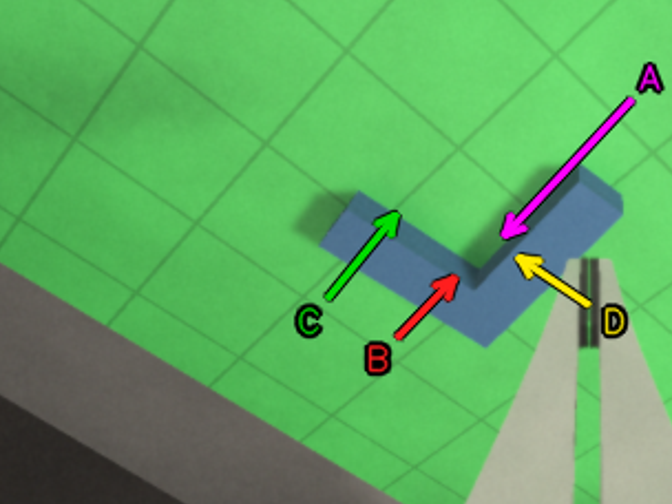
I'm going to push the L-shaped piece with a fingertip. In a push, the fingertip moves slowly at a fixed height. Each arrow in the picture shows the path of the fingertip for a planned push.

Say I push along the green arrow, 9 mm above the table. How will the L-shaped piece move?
It slides, and turns clockwise by about 25° (seen from above).
